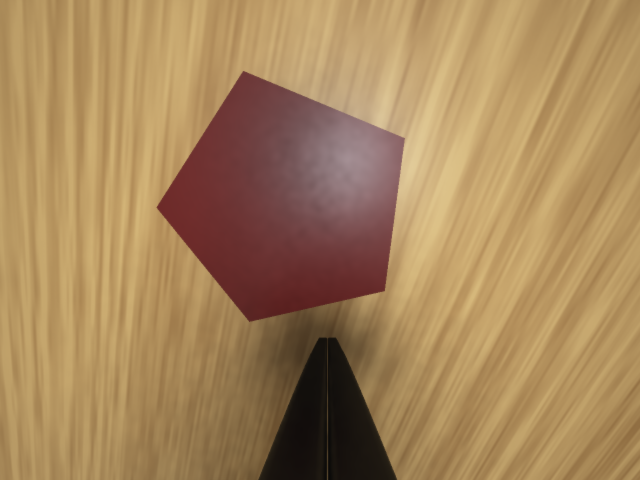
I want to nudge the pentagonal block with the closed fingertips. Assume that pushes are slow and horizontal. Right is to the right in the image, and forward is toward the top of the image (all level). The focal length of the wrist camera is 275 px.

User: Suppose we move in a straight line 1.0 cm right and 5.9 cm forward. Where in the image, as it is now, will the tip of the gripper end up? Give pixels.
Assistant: [352, 228]

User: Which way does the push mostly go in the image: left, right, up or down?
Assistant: up

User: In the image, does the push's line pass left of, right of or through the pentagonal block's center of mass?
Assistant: Right of it

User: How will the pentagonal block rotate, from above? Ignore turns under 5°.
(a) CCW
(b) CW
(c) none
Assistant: a

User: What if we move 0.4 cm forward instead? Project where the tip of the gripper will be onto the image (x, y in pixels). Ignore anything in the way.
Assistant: [327, 341]

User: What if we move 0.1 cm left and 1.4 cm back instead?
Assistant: [325, 371]

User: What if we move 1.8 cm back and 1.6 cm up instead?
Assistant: [327, 406]
